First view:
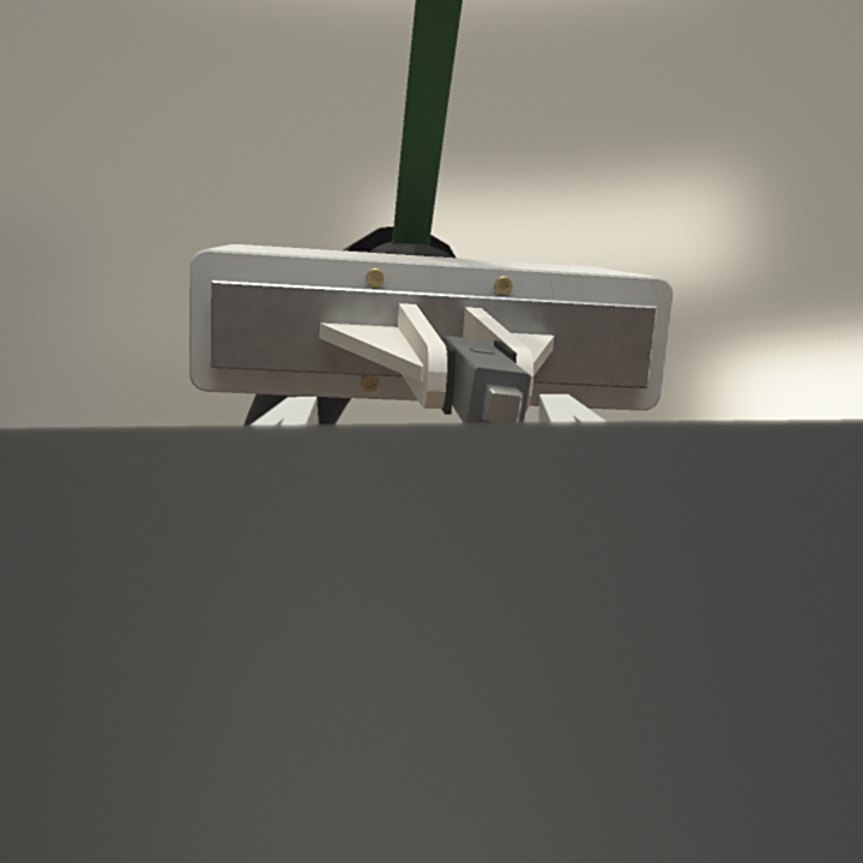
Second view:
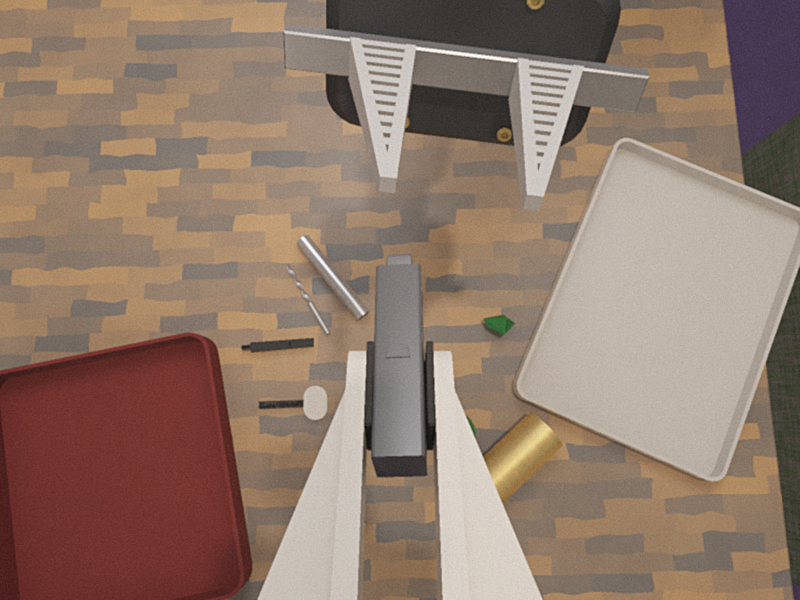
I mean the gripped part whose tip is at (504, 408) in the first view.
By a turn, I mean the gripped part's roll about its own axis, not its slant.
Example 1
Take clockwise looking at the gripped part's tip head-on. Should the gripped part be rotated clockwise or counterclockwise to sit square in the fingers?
counterclockwise

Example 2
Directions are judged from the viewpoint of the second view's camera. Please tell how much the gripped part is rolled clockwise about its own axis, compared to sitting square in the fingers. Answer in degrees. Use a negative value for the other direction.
-4

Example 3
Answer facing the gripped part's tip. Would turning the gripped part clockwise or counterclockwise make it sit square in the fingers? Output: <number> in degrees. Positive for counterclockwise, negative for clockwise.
4
